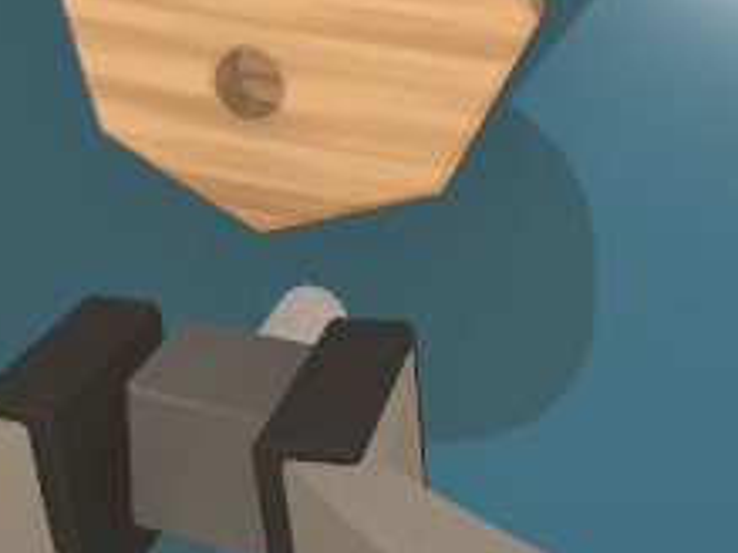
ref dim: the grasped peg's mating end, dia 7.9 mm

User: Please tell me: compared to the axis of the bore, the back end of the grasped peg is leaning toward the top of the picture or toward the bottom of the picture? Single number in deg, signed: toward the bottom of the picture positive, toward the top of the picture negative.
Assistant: 0

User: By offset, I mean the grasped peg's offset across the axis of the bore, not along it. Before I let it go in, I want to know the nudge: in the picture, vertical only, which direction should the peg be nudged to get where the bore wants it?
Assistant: Up

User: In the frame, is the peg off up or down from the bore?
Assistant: down
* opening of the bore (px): (245, 86)
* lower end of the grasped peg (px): (312, 317)
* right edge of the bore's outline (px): (280, 87)
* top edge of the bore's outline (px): (243, 50)

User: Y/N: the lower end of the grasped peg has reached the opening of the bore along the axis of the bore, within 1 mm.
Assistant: no
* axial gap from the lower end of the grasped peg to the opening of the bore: 6.3 mm
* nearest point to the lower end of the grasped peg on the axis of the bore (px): (227, 99)
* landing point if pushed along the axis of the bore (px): (326, 296)
